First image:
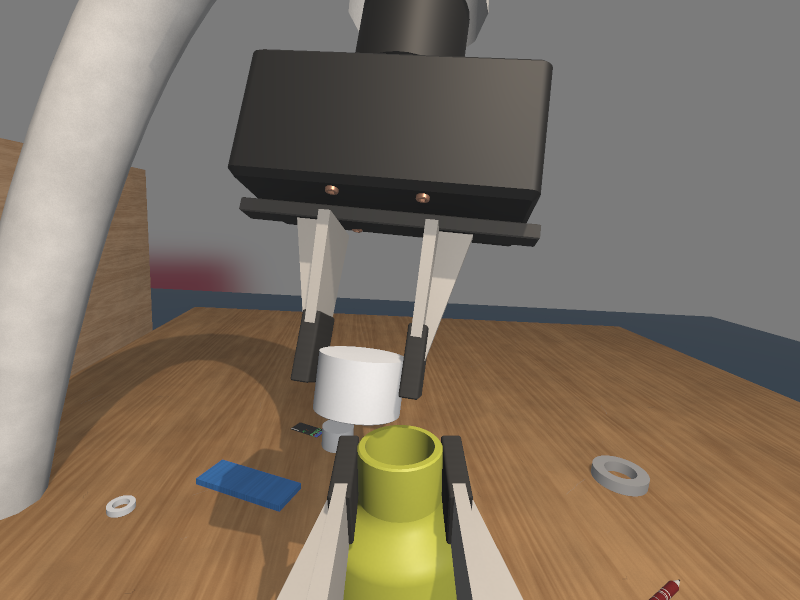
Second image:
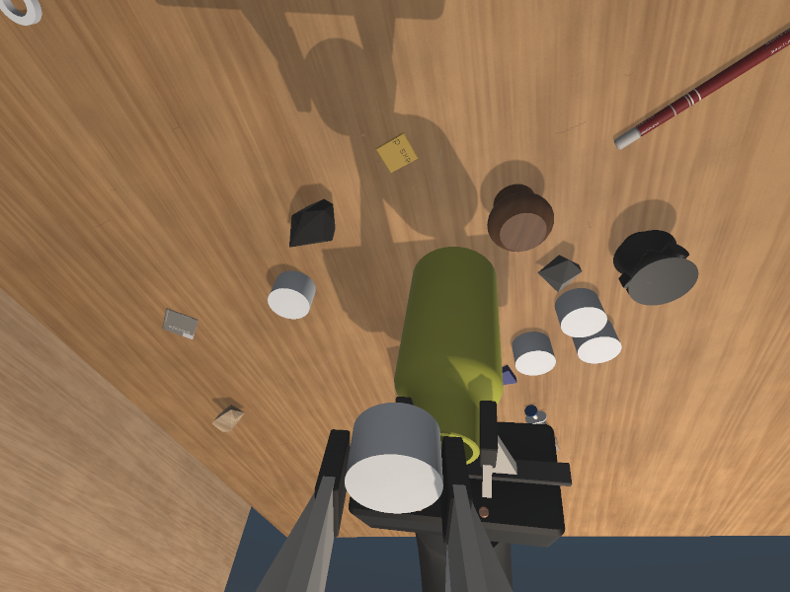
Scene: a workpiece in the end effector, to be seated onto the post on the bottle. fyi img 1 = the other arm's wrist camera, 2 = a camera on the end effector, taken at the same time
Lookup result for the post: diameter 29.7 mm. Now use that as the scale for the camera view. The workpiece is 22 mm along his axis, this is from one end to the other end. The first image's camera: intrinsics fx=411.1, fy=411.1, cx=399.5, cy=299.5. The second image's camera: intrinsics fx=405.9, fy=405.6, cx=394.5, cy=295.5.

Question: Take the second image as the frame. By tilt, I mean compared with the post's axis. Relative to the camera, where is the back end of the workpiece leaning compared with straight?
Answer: Toward the camera
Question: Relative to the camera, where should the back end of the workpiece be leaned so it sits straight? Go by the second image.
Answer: Away from the camera
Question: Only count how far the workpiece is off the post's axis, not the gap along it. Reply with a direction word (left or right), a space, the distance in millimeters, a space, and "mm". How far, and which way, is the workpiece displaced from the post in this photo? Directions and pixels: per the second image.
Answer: left 19.6 mm
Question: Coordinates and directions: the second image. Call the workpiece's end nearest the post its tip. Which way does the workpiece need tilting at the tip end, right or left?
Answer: Right
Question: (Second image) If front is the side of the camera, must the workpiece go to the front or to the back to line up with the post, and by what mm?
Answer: To the back, 16.3 mm.
